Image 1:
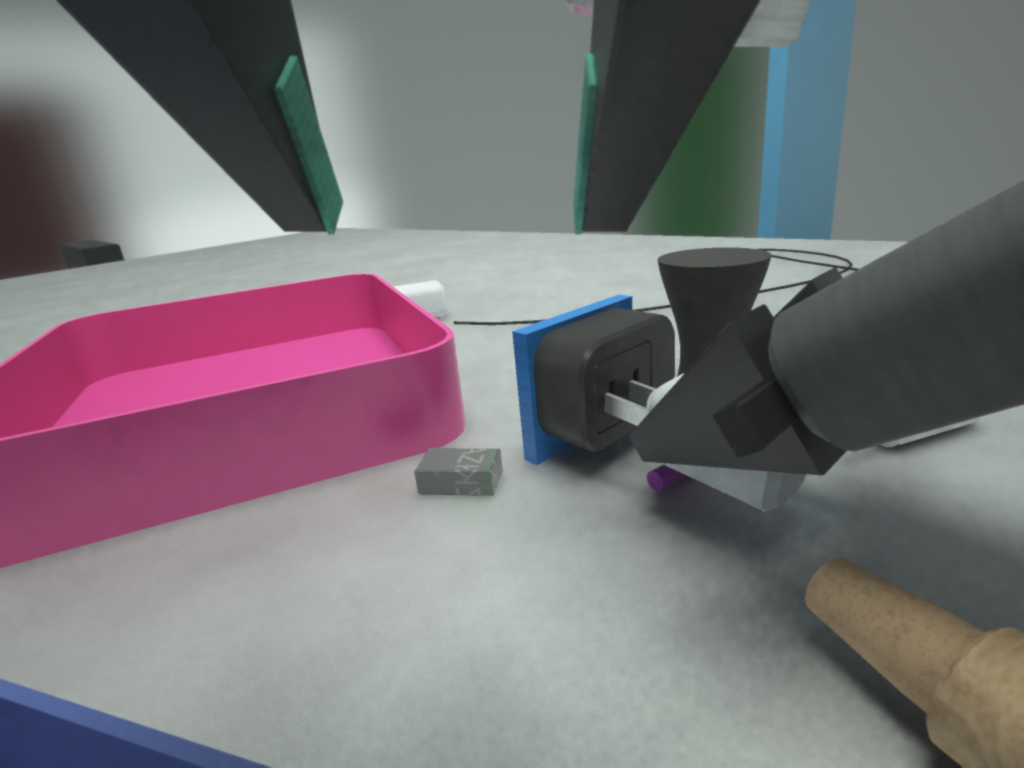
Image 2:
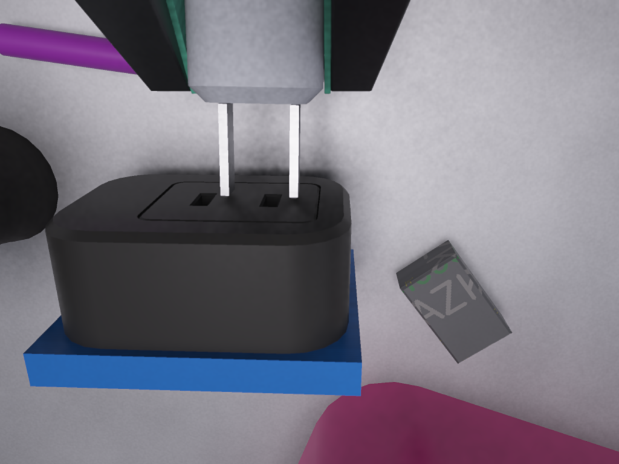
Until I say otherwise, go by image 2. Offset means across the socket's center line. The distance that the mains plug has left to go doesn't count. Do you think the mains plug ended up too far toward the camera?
No

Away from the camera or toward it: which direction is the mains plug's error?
Away from the camera.

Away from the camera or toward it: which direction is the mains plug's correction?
Toward the camera.

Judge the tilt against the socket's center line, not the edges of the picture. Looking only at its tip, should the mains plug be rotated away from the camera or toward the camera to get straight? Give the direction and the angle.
Away from the camera, 5°

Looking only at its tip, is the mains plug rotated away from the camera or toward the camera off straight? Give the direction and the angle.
Toward the camera, 5°

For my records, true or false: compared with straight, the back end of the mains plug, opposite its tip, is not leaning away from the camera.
False

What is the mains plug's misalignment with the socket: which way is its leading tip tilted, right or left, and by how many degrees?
Left, 2 degrees

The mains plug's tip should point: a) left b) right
b

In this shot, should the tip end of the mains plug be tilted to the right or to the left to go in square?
It should be tilted to the right.

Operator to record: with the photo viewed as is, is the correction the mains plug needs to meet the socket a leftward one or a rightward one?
Leftward

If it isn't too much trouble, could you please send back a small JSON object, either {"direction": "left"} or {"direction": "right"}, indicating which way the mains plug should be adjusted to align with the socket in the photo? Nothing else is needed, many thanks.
{"direction": "left"}

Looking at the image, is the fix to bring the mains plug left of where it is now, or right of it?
The fix is to bring it left.
